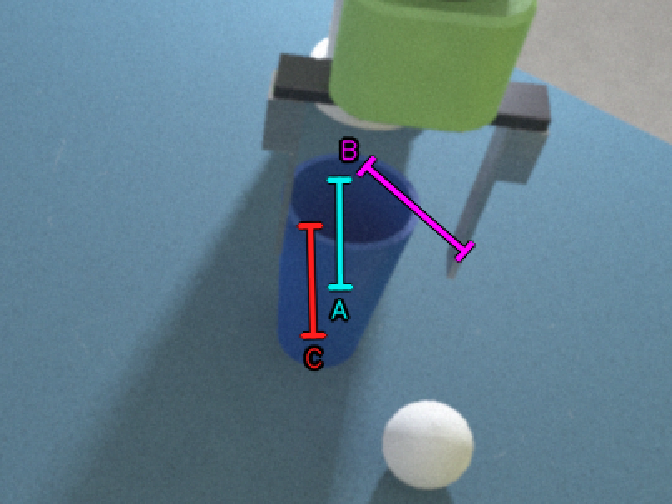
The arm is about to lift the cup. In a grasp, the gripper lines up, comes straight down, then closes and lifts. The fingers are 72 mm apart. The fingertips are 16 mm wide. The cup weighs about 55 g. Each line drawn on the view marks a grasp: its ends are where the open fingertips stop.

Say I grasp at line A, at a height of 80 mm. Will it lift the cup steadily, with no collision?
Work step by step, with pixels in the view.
Open fingertips: [340, 287] and [339, 179]
Way in: clear.
The fingers overlap it by 21 mm from their tips.
Width at the pads: 62 mm
Once gripped, the pads press on it head-on.
Weight: about 55 g
Center of mass: [332, 275], 2 mm horizontally from the middle of where it's gripped
The pads can hold that.
Answer: Yes
